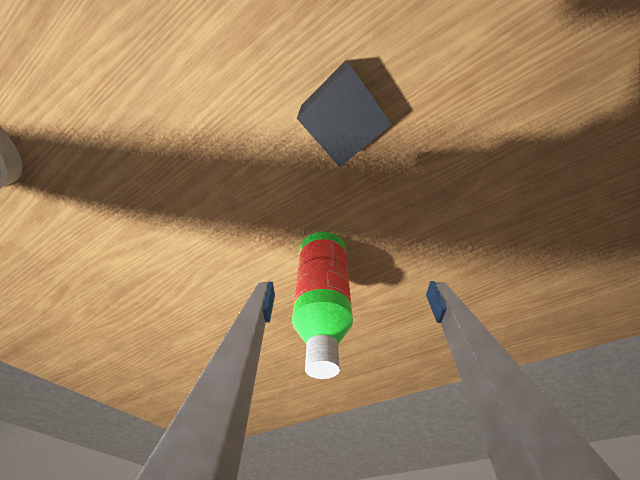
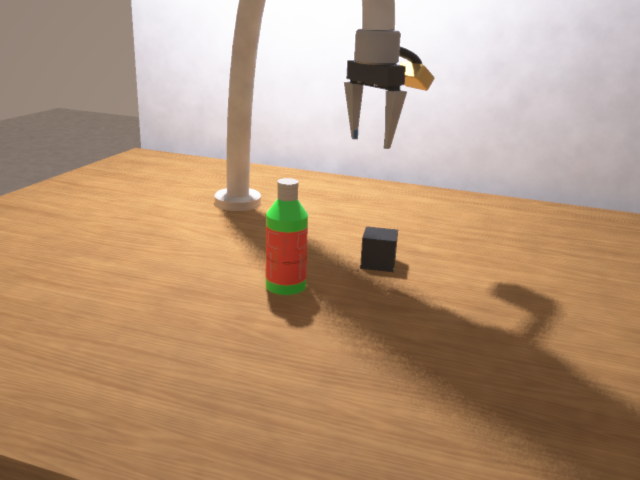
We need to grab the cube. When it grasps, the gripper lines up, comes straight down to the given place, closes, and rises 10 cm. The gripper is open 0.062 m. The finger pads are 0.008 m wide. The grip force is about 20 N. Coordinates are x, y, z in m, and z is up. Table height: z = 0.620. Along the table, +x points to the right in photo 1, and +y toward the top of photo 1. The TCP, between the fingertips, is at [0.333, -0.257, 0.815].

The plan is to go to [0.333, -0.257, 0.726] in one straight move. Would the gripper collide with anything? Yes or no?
No
